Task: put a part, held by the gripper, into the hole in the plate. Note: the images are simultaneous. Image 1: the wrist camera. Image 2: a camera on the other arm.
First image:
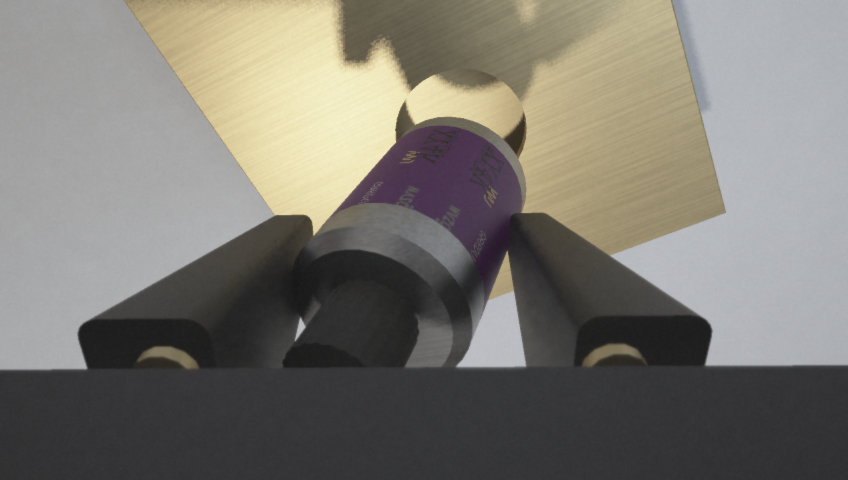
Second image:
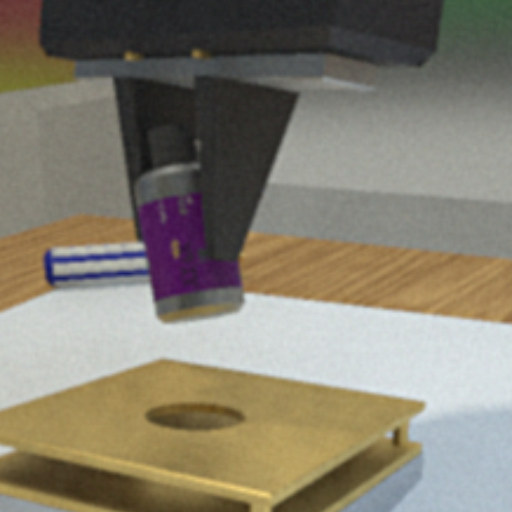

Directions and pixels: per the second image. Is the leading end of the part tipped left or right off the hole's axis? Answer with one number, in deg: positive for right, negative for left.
11

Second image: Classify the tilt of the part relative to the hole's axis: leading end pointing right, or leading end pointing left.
right

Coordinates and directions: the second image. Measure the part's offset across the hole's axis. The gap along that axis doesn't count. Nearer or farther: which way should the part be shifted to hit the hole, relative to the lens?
Nearer

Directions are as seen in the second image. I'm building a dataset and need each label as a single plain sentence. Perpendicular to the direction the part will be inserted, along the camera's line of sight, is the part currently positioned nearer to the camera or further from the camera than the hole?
It is positioned further from the camera.

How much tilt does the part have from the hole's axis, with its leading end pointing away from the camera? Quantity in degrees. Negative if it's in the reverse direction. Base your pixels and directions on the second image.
-15

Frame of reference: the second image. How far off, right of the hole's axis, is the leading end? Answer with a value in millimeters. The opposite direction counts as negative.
1.3

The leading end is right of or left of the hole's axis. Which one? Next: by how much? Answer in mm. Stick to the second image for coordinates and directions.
right, 1.3 mm
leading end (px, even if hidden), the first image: (457, 179)
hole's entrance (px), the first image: (460, 133)
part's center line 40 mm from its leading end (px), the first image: (373, 317)
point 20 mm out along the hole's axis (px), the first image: (465, 174)
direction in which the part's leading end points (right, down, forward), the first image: [0.31, -0.52, 0.79]
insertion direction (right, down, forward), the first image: [0.01, -0.53, 0.85]
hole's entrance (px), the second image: (195, 416)
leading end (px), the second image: (201, 317)
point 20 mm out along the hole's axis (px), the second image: (196, 347)
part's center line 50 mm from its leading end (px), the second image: (172, 139)
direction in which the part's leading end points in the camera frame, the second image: [0.16, 0.99, 0.06]
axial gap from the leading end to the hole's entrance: 28.0 mm
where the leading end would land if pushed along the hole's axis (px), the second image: (199, 413)
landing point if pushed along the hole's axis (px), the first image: (452, 122)

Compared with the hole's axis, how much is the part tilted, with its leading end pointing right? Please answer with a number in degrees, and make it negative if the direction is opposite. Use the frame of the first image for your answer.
18

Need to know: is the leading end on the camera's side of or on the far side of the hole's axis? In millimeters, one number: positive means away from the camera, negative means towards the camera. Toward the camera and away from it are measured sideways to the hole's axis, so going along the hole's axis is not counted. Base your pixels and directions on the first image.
-3.0

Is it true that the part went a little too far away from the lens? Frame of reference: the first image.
No
